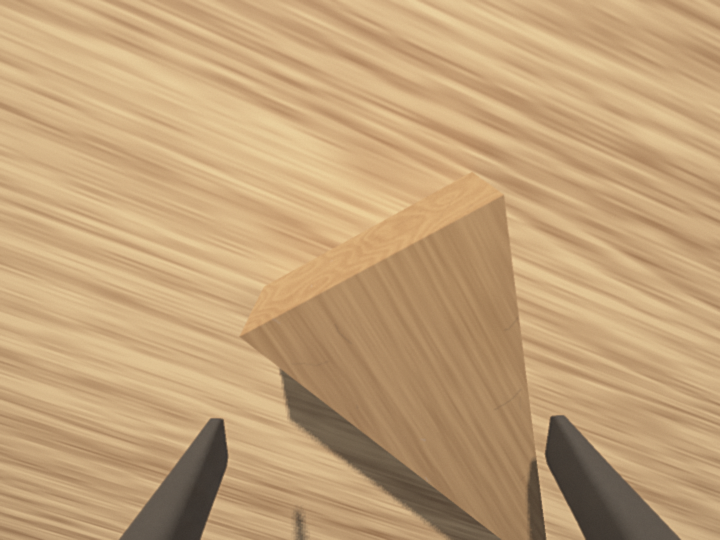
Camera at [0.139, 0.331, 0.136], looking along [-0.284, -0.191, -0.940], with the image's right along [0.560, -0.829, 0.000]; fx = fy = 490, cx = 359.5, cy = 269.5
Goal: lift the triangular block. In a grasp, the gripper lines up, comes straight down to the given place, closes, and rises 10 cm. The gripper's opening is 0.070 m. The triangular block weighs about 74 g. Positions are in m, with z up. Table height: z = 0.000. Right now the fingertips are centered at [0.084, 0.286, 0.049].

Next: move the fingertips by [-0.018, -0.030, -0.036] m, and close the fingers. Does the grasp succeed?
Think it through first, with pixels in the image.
Open fingertips: [313, 445] and [540, 443]
Their height above the table: 0.013 m
Way in: clear.
The fingers overlap it by 0.019 m from their tips.
Width at the pads: 0.030 m
Once gripped, the pads press on it about 15° from head-on.
Weight: about 74 g
Center of mass: [429, 358], 0.035 m horizontally from the middle of where it's gripped
The pads can hold that.
Answer: Yes.

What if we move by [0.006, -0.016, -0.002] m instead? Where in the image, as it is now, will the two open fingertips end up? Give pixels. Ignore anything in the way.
[305, 448] and [615, 445]
